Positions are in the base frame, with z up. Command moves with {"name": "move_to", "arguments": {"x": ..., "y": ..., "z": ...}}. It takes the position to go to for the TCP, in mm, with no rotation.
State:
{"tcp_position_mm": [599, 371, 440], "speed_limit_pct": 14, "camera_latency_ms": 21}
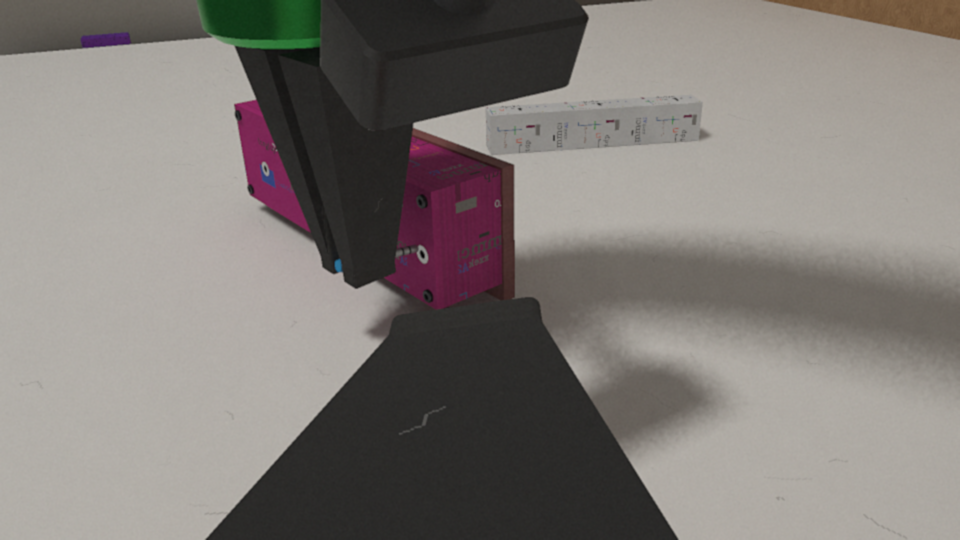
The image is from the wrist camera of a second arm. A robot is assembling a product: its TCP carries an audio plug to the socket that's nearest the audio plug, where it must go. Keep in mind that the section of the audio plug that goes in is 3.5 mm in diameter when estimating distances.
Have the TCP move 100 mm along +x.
{"name": "move_to", "arguments": {"x": 699, "y": 371, "z": 440}}
